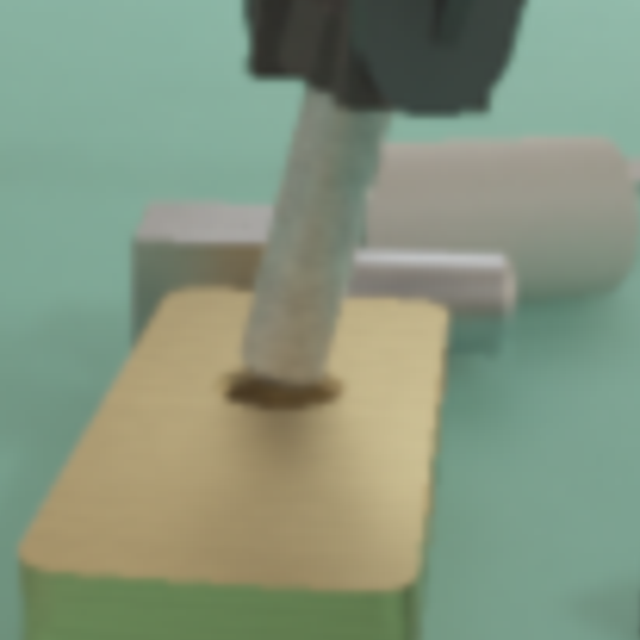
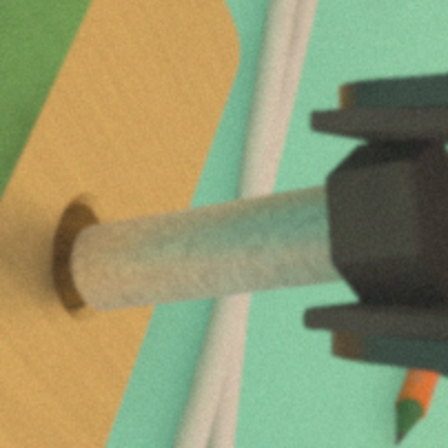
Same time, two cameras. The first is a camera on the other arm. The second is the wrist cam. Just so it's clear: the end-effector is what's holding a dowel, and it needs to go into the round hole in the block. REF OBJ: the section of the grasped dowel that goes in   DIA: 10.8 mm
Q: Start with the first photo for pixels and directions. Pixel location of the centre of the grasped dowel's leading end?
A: (279, 374)
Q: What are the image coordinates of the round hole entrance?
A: (279, 387)
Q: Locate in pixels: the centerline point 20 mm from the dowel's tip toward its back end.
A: (317, 223)
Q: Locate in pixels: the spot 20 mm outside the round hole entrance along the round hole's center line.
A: (283, 227)
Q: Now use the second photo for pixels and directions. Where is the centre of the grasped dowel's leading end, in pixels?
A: (89, 269)
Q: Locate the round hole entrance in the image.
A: (86, 256)
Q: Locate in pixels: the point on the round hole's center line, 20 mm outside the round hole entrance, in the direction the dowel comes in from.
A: (231, 263)
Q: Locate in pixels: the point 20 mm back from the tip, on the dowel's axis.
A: (223, 249)
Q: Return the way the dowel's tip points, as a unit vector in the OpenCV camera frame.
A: [-0.83, 0.12, 0.55]
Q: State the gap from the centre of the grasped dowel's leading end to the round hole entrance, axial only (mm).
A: 1
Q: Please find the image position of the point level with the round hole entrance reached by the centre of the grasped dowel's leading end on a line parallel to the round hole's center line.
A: (82, 269)
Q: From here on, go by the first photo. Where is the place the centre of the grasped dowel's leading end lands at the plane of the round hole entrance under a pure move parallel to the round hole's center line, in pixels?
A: (279, 382)
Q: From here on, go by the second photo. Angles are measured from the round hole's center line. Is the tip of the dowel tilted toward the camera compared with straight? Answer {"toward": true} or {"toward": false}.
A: {"toward": false}
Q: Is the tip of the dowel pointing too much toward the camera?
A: No
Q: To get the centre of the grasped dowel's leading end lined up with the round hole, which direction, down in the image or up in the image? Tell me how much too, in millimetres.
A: 2 mm up
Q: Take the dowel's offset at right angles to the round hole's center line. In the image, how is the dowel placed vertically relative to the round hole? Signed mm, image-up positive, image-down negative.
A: -2 mm
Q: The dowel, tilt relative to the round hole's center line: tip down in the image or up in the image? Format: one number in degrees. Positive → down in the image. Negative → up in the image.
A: 9
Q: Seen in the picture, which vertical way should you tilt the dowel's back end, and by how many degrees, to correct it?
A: Down, 9°
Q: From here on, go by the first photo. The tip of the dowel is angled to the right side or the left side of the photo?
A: It is angled to the left side.
